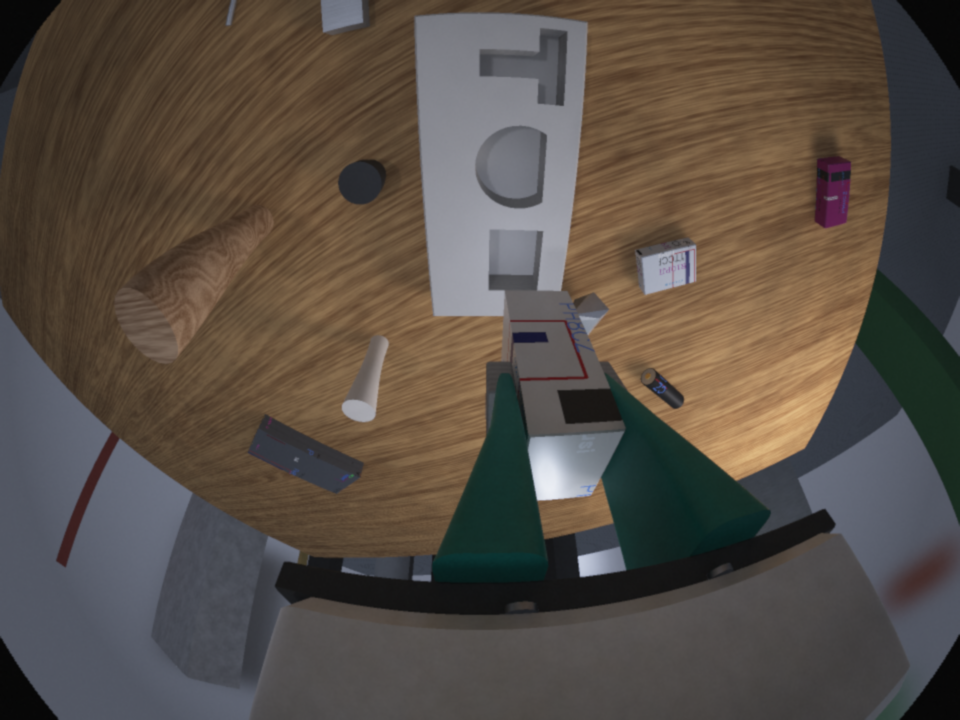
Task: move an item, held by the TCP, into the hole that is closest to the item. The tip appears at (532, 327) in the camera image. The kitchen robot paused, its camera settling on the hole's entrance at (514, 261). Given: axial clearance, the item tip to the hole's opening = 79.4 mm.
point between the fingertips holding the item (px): (547, 387)
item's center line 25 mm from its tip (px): (542, 367)
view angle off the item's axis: 37°
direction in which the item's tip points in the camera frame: [-0.03, -0.66, 0.75]
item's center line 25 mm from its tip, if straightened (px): (540, 369)
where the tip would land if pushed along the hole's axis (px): (515, 246)
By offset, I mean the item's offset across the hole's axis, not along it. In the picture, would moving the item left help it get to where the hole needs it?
Yes
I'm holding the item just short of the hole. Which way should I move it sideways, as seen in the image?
Left.
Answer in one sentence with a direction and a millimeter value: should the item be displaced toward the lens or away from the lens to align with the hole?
It should be displaced 10 mm away from the lens.
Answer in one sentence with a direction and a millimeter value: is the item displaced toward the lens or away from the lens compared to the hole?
It is displaced 10 mm toward the lens.
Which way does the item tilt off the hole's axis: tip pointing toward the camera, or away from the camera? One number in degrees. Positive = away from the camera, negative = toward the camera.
2
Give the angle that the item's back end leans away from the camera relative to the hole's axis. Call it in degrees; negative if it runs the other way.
-2
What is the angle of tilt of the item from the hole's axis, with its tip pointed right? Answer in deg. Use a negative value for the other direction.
-2
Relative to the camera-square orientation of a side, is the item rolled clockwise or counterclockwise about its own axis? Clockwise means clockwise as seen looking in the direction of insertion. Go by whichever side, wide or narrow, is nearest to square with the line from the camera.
clockwise
